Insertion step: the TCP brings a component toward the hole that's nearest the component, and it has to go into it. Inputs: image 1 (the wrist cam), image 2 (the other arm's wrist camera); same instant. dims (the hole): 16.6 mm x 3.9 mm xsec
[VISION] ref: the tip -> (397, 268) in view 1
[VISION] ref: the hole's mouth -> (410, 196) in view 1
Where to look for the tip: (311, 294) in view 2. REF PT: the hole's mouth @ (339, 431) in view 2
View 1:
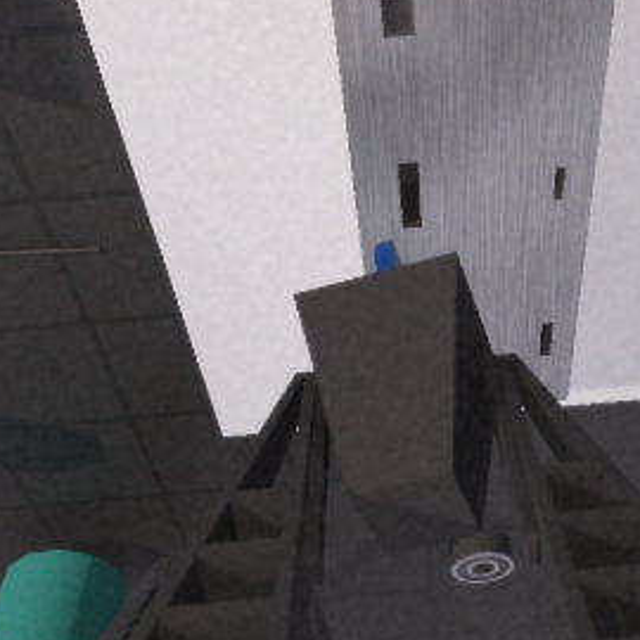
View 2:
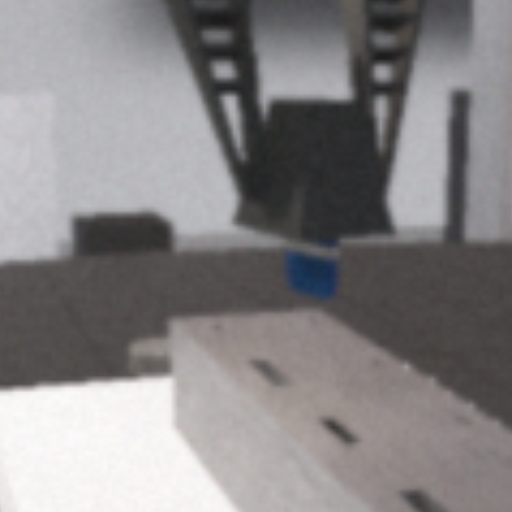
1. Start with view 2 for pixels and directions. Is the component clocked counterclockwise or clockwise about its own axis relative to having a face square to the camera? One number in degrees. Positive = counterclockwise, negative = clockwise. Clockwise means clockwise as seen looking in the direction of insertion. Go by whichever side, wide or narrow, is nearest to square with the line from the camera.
+34

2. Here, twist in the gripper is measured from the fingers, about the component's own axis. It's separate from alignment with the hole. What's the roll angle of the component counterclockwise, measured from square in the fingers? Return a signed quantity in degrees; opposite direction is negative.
+13

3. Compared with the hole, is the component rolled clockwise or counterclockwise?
counterclockwise

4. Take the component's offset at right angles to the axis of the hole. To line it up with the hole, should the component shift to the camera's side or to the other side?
the camera's side

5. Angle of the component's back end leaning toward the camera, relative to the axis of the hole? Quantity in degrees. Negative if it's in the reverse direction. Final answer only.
0

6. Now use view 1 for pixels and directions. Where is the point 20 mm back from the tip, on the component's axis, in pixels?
(405, 372)

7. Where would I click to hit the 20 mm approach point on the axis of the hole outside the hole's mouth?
(418, 272)

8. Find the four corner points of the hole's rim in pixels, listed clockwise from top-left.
(397, 163), (418, 161), (421, 227), (402, 228)

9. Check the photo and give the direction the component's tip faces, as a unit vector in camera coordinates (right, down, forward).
[-0.06, -0.60, 0.80]

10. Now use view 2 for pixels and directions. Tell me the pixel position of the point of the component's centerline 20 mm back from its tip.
(312, 199)

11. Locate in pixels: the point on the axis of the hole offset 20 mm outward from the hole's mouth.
(342, 338)

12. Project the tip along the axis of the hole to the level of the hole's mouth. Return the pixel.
(308, 419)

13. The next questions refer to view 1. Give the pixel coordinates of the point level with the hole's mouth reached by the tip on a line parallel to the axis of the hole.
(387, 161)

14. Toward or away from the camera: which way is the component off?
Toward the camera

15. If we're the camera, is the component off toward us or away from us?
toward us
